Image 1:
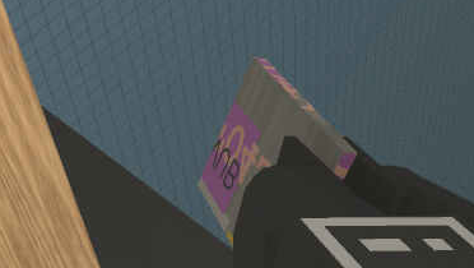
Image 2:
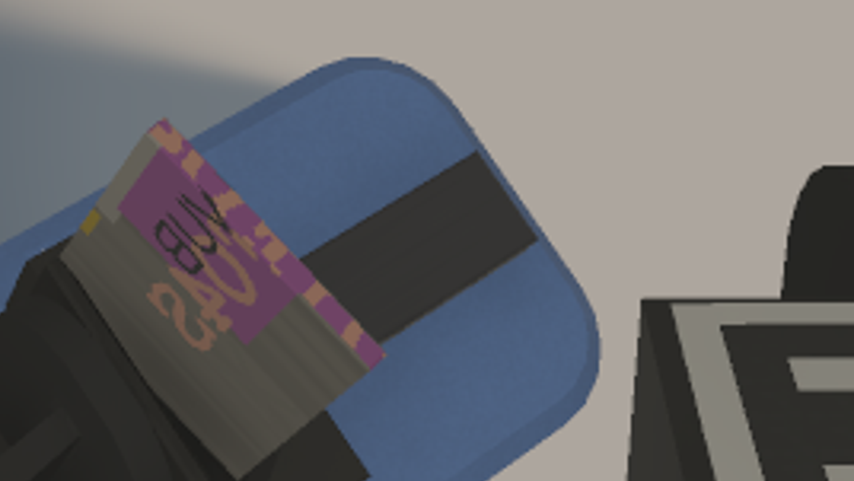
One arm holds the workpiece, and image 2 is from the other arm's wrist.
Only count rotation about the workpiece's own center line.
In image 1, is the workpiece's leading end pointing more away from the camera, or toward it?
Away
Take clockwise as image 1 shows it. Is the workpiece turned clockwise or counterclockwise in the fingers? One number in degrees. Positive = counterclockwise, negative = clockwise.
-10
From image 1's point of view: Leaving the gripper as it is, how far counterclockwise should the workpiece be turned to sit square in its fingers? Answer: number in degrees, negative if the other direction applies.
10
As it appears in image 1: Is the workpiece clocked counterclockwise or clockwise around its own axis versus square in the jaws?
Clockwise
